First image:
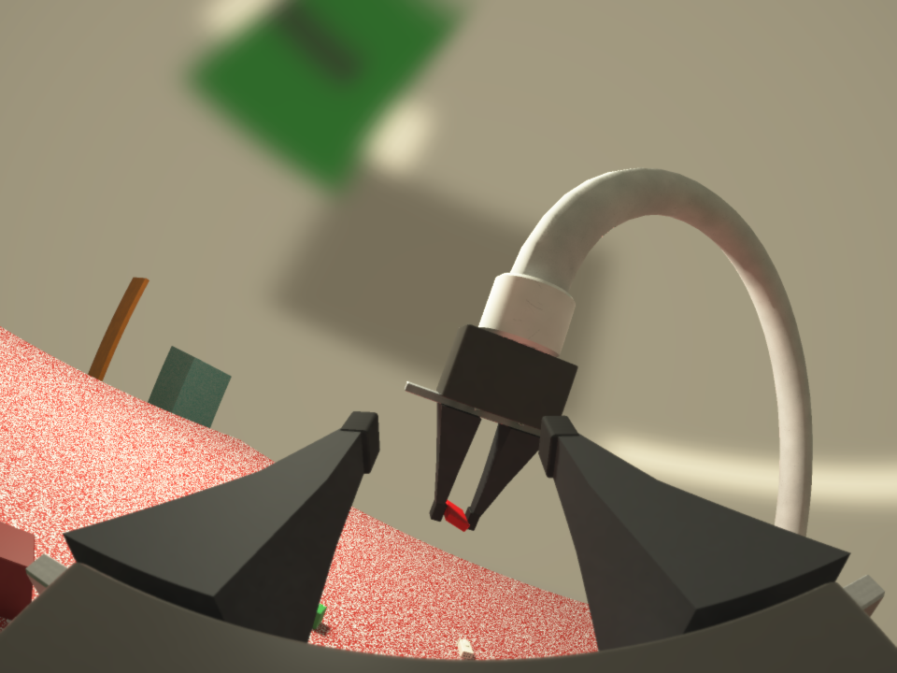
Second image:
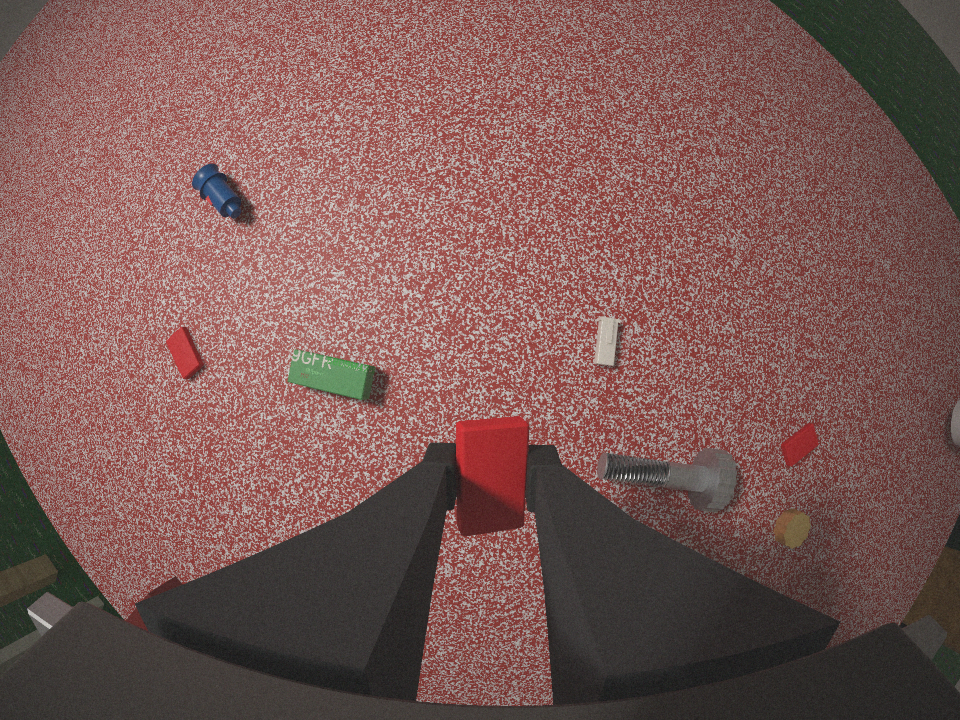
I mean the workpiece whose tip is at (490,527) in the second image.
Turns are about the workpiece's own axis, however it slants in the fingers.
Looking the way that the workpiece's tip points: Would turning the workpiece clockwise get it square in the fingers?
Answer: Yes
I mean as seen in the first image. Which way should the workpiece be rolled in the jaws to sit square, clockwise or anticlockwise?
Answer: Anticlockwise
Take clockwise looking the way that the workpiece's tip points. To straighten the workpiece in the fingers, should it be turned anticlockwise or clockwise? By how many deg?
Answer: 18 degrees clockwise
